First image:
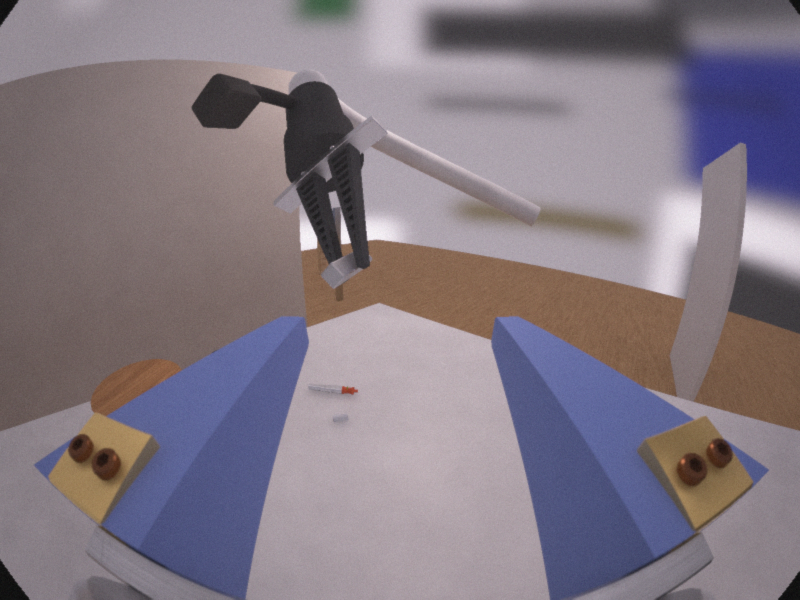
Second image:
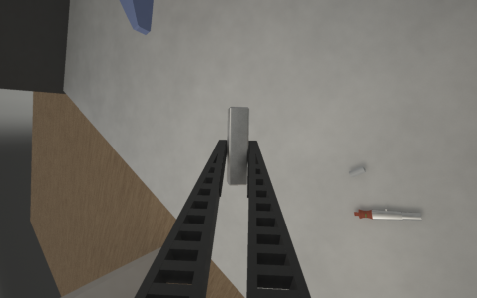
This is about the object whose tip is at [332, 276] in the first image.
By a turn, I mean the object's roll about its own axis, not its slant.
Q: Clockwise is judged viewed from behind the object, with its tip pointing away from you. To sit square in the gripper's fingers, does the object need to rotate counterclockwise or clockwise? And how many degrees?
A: 12° counterclockwise

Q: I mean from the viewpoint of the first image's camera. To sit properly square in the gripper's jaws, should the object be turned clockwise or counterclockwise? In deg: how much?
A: 12° clockwise

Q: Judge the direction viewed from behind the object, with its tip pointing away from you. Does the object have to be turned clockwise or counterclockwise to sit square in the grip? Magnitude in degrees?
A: 12° counterclockwise
